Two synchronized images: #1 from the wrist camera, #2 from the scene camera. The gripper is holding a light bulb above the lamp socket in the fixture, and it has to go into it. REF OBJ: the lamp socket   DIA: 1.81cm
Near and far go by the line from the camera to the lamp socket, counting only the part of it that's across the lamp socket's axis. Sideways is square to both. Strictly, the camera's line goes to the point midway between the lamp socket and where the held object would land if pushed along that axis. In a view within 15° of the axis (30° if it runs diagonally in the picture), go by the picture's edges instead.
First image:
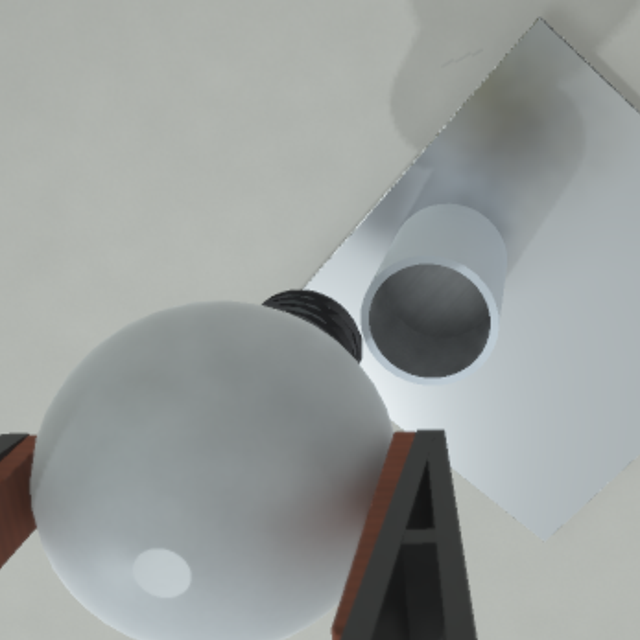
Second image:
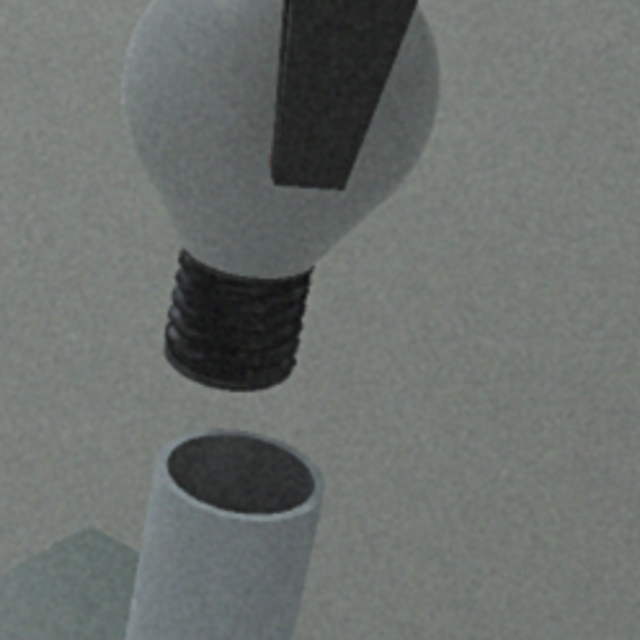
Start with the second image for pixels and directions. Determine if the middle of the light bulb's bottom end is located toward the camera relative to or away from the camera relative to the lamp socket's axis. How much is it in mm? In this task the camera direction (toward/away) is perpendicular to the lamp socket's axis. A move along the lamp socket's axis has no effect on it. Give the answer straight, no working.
Away, 16.7 mm

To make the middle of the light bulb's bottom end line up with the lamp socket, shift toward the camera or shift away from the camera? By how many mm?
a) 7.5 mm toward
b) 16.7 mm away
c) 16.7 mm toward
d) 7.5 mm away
c

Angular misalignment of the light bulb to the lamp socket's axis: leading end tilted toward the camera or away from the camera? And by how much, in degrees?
0°
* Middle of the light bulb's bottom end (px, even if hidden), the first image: x=305, y=342
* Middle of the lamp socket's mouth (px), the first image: x=429, y=322
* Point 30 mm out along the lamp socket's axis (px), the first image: x=402, y=408
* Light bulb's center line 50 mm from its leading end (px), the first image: x=188, y=530
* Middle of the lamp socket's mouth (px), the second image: x=240, y=473
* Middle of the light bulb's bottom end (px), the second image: x=227, y=360
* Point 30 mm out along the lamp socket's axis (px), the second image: x=281, y=263
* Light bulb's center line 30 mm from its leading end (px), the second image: x=266, y=152
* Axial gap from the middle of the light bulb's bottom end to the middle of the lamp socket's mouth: 6.0 mm
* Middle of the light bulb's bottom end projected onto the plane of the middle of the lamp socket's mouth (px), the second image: x=219, y=400
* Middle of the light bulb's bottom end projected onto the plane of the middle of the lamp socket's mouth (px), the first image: x=314, y=327
